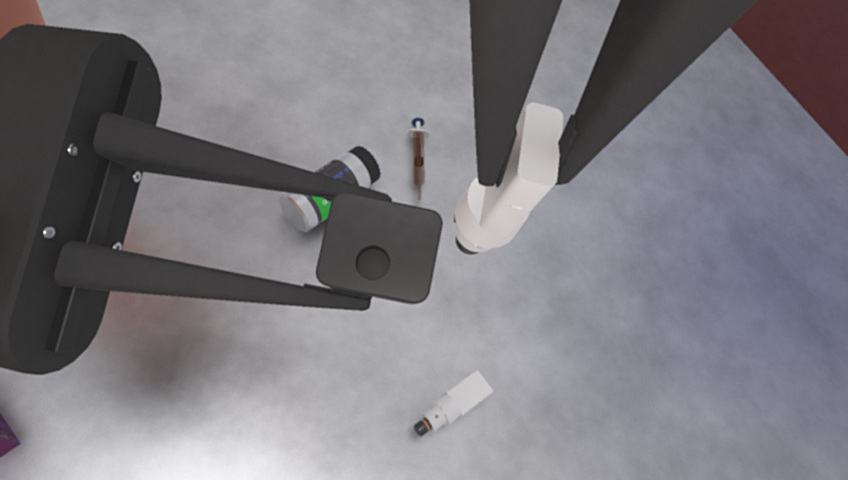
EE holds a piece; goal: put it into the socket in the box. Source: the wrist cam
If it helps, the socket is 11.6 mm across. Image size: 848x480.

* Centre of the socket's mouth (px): (372, 262)
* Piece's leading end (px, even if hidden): (469, 241)
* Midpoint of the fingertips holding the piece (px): (522, 179)
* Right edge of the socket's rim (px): (389, 262)
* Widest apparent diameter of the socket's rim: 34 px
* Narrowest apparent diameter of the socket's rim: 33 px
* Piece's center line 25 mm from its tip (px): (489, 213)
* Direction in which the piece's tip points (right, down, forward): [-0.18, 0.35, 0.92]

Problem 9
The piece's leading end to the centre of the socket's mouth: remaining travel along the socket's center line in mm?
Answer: Can't tell exactly from nearly end-on: roughly 0 to 13 mm. A side view would settle it.
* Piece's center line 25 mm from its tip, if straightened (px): (481, 231)
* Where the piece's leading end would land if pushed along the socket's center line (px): (468, 242)

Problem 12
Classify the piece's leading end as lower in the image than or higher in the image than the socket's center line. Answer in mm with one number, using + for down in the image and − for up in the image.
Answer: -7

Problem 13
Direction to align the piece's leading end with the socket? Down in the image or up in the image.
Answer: Down

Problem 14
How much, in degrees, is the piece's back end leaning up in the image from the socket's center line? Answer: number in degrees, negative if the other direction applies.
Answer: 13

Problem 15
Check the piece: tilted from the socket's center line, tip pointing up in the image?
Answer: No

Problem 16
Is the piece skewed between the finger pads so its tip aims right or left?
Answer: Left

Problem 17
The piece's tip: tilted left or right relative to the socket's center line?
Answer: Left

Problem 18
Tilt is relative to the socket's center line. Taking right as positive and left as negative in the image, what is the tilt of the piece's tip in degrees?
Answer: -6°
